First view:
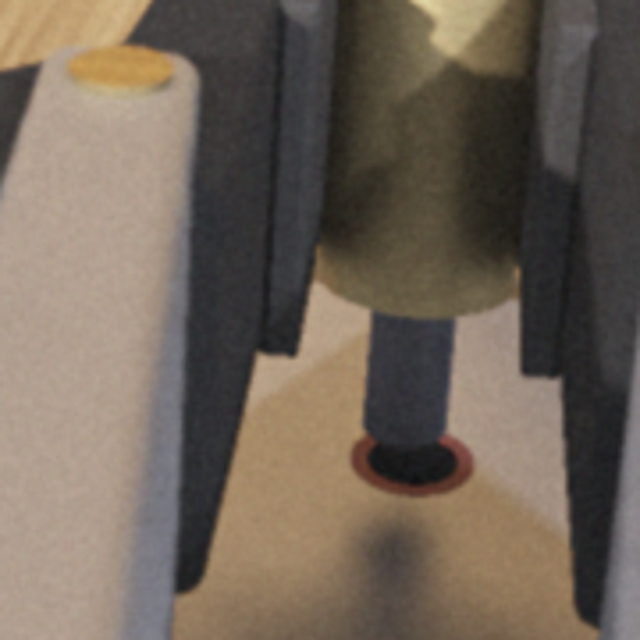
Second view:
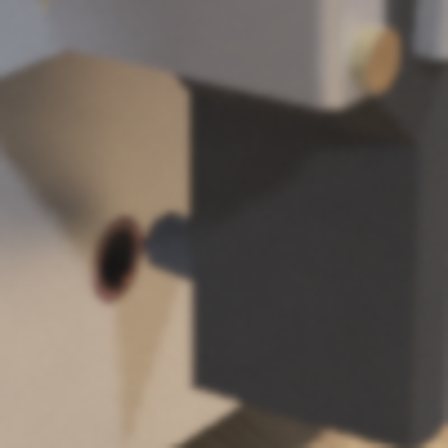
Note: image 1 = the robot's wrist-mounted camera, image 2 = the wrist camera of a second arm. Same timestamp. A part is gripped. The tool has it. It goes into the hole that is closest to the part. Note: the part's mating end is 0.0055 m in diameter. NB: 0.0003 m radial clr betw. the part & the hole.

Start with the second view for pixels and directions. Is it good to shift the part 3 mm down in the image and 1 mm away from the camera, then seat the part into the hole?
Not yet. Tilt the part's tail end 6° up in the image and 3° toward the camera, pivoting on its tip. Then make that move, and slide it straight in.
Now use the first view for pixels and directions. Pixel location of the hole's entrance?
(412, 460)
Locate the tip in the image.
(403, 437)
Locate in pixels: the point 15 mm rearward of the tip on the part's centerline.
(422, 218)
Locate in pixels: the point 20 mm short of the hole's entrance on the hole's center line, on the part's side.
(436, 188)
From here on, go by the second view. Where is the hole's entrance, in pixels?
(117, 259)
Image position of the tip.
(155, 235)
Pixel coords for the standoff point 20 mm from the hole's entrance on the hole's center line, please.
(306, 312)
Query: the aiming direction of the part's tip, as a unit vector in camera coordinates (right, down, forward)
[-0.81, -0.32, 0.49]
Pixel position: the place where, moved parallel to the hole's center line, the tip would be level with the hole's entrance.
(122, 227)
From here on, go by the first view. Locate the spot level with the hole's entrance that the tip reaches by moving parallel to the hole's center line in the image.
(399, 485)
